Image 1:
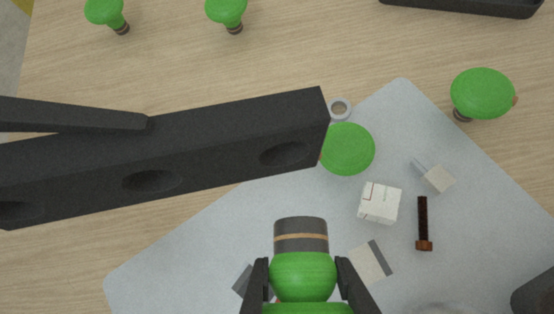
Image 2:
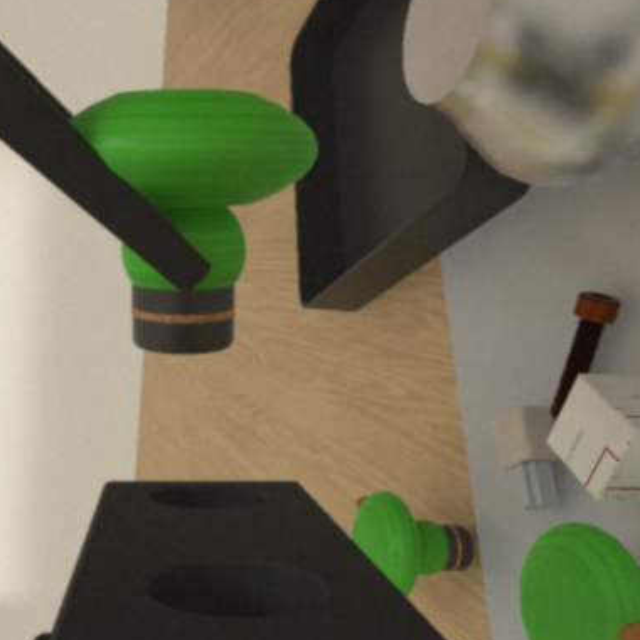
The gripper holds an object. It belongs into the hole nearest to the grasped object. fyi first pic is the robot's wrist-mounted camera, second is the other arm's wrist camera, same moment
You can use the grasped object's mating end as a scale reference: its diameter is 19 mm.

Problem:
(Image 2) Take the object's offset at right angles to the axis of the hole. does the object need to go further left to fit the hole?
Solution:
no
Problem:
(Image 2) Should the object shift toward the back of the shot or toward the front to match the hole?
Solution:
Toward the back
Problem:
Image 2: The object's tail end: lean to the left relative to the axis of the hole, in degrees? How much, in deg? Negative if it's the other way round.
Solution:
-1
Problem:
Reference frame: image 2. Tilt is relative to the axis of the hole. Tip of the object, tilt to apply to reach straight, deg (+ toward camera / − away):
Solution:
12°
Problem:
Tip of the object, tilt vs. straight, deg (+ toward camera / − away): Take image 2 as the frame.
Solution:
-12°
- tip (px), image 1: x=300, y=222
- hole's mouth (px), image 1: x=284, y=155
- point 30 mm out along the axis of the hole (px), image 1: x=303, y=227
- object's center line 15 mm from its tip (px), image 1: x=302, y=266
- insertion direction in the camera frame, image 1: [-0.22, -0.88, 0.41]
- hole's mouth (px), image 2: x=207, y=495
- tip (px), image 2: x=182, y=343
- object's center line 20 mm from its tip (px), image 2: x=183, y=235
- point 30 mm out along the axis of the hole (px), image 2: x=207, y=337
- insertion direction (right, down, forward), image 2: [0.00, 1.00, 0.03]
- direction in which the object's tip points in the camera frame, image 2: [0.00, 0.97, 0.23]
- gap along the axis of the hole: 29 mm
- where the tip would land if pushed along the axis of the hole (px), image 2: x=182, y=497
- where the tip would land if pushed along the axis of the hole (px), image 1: x=281, y=151
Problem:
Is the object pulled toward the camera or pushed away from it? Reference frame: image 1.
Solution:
pulled
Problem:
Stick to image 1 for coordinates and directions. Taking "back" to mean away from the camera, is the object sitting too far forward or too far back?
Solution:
too far forward
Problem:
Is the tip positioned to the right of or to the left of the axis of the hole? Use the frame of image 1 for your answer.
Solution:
left
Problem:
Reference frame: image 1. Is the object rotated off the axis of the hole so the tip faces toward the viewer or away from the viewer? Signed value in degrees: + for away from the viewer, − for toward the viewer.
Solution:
2
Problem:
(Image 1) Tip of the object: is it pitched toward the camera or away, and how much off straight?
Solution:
Away, 2°
